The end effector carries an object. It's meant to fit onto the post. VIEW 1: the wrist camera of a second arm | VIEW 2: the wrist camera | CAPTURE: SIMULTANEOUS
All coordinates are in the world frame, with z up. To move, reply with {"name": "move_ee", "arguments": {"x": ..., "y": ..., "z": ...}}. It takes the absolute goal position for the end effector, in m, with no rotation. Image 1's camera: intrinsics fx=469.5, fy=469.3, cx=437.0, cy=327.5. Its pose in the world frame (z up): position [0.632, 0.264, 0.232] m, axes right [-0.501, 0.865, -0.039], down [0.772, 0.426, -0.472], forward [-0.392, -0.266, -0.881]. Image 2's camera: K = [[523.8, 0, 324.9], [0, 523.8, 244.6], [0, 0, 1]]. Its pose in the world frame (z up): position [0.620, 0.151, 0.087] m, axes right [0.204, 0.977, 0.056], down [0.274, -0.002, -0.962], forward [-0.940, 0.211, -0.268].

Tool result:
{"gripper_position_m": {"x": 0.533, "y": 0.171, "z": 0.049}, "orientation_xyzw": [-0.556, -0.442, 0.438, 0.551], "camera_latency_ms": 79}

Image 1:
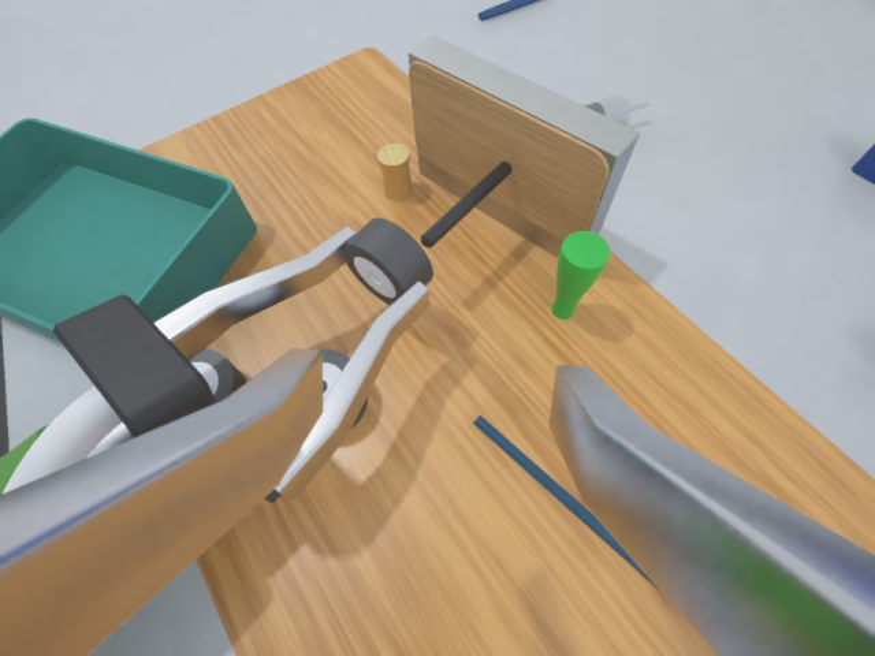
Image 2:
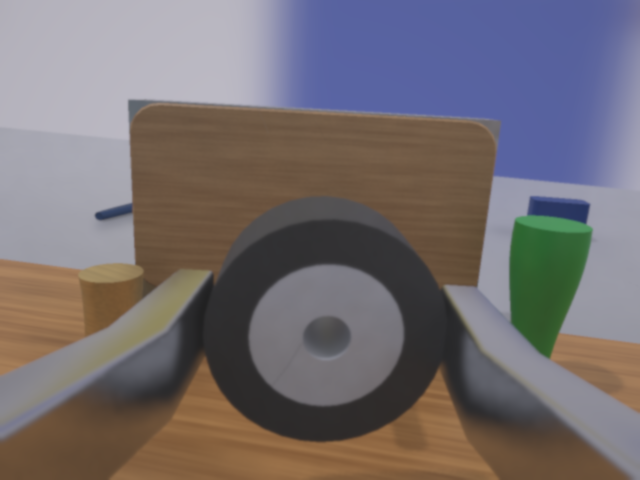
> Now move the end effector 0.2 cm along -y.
{"name": "move_ee", "arguments": {"x": 0.533, "y": 0.169, "z": 0.049}}
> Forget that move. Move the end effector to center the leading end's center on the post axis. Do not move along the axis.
{"name": "move_ee", "arguments": {"x": 0.534, "y": 0.177, "z": 0.049}}
